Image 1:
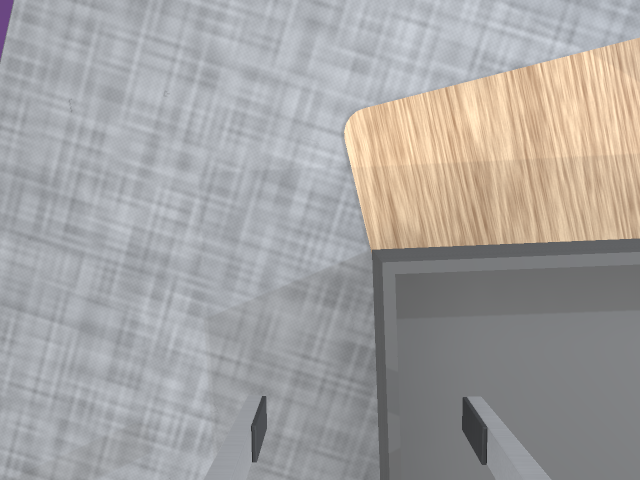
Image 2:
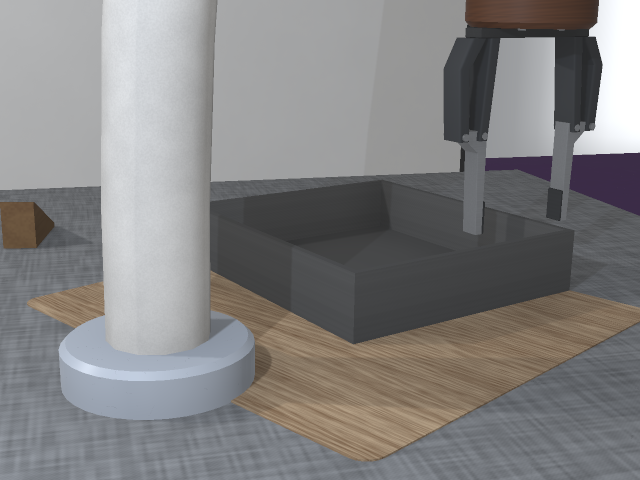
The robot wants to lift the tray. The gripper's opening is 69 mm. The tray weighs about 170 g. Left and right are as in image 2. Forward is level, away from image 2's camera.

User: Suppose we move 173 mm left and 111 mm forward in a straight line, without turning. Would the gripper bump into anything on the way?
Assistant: Yes
